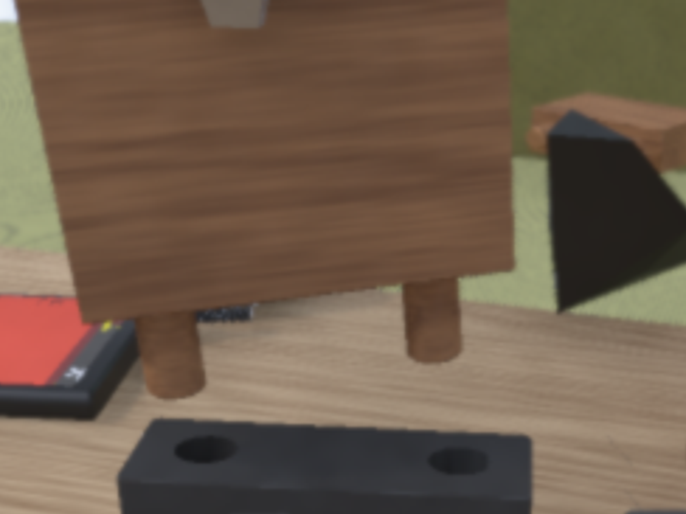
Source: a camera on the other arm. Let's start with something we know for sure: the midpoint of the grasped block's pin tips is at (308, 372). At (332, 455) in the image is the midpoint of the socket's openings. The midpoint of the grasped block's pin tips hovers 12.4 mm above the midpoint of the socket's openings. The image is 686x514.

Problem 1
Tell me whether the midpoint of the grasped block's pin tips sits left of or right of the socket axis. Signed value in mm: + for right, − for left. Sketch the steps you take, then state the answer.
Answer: Bottom at (308, 372), socket at (332, 455)
Gap along the axis ≈ 12.4 mm
Pushed straight in, it lands at (311, 445)
Its miss has a component of 21.0 px left
Scale that way ≈ 6.42 px/mm
Offset = 21.0 / 6.42 = 3.3 mm
Answer: -3.3

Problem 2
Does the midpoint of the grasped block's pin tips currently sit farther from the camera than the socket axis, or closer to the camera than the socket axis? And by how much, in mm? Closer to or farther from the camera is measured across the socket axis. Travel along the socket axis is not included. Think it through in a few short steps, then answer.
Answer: Bottom at (308, 372), socket at (332, 455)
Gap along the axis ≈ 12.4 mm
Pushed straight in, it lands at (311, 445)
Its miss has a component of 9.6 px farther from the camera
Scale that way ≈ 2.75 px/mm
Offset = 9.6 / 2.75 = 3.5 mm
Answer: 3.5 mm farther

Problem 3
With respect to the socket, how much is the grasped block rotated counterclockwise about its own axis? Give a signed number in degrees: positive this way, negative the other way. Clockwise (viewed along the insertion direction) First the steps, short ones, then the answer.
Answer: Across its bottom, its midline runs from (149, 393) to (460, 351)
Matched to the socket, that would run from (154, 376) to (465, 367)
So it's rolled about 17° counterclockwise
Answer: 17

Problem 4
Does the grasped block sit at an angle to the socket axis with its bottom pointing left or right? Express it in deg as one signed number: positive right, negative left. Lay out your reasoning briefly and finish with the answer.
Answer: Bottom at (308, 372)
30 mm back along its center line: (284, 171)
If it were straight, that would be at (301, 171)
The difference has a component of 16.9 px left
At about 7.18 px/mm, that's 16.9 / 7.18 = 2.4 mm
Its upper end leans asin(2.4 / 30) = 5° that way, so its bottom points right
Answer: 5
